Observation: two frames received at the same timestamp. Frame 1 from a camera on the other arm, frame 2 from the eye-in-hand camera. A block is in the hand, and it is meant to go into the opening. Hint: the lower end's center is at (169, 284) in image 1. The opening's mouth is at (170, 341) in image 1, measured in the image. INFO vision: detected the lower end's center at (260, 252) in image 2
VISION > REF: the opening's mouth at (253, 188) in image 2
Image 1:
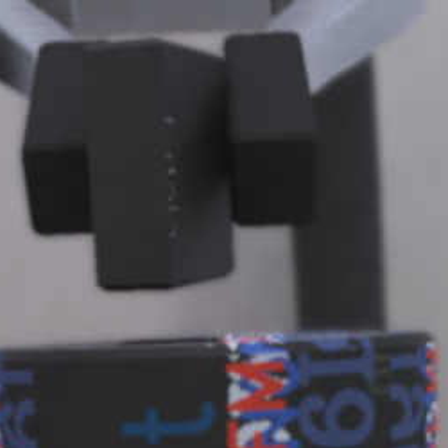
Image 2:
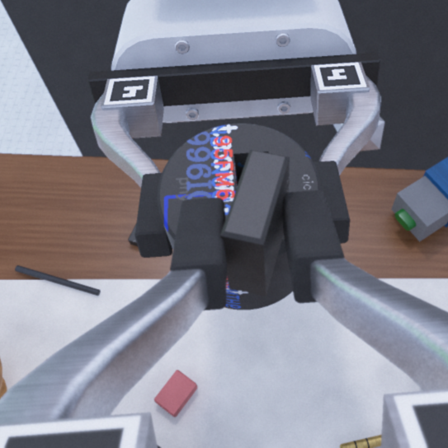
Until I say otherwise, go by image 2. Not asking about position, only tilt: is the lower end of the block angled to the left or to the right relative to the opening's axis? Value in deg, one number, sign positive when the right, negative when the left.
0
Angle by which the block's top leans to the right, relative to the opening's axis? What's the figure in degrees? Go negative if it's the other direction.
0
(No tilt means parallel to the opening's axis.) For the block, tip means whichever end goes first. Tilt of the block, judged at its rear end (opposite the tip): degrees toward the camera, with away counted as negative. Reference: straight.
-5°
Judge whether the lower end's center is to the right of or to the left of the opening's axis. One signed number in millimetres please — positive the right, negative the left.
0.5
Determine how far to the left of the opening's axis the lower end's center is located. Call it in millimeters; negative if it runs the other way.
-0.5
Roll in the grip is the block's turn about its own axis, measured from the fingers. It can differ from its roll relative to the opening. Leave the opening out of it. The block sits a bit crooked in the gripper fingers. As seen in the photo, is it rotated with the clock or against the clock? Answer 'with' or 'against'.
with
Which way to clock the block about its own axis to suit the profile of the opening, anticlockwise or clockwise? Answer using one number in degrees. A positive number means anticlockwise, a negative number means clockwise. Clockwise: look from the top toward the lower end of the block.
18
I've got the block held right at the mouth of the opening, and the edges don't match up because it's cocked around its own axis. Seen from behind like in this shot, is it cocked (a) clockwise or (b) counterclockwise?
a
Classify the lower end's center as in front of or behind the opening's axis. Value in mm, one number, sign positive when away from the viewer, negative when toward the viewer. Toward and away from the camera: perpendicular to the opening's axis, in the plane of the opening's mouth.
-18.5
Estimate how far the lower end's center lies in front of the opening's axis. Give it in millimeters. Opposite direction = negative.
18.5
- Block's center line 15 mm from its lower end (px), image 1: (162, 126)
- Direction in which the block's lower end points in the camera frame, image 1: [0.04, 0.96, 0.26]
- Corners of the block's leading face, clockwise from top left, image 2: (256, 214), (284, 219), (263, 294), (233, 287)
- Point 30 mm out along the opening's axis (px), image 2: (248, 108)
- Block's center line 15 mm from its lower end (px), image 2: (257, 213)
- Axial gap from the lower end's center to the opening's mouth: 5.2 mm
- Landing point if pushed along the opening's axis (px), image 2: (260, 262)
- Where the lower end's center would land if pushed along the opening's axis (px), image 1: (172, 337)
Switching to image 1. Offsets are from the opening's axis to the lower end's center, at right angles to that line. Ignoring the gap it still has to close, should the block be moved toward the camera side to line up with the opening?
Yes
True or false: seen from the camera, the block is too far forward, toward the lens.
False
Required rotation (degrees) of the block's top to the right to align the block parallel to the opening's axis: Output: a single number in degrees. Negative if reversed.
0
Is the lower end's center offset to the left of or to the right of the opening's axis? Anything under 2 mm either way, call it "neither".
neither
